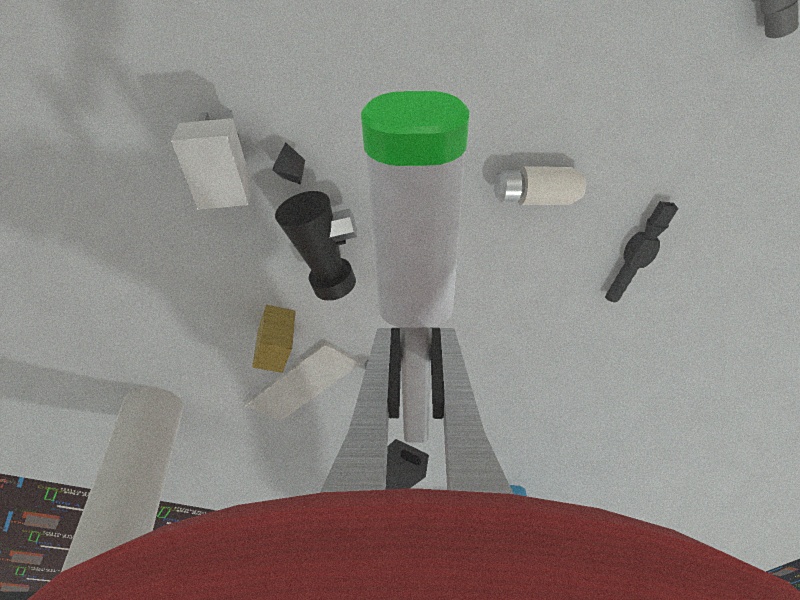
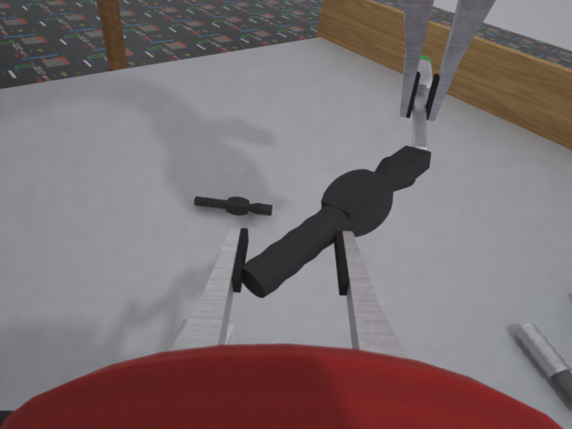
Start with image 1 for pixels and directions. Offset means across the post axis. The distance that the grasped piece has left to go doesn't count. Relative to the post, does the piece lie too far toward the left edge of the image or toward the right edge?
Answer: It lies too far toward the left edge.
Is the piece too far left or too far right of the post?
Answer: left
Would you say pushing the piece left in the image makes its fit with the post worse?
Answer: Yes
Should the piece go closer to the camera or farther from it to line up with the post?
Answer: Farther
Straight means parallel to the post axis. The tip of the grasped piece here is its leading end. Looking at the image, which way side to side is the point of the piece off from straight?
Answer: Right
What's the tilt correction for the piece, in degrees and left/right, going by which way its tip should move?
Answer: 30° left
